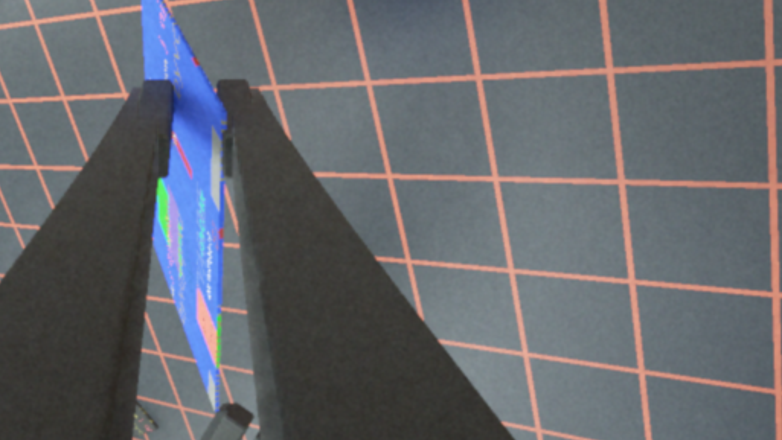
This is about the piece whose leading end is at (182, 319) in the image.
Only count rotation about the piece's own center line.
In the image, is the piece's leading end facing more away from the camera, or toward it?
Away
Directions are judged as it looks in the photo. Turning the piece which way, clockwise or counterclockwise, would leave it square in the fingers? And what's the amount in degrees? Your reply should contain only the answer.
Clockwise, 17.1°
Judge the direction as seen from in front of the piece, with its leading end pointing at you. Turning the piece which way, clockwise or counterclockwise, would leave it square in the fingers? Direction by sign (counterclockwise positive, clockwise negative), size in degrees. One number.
17.1
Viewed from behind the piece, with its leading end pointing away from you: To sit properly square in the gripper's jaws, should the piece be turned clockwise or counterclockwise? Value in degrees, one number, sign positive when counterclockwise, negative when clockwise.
-17.1
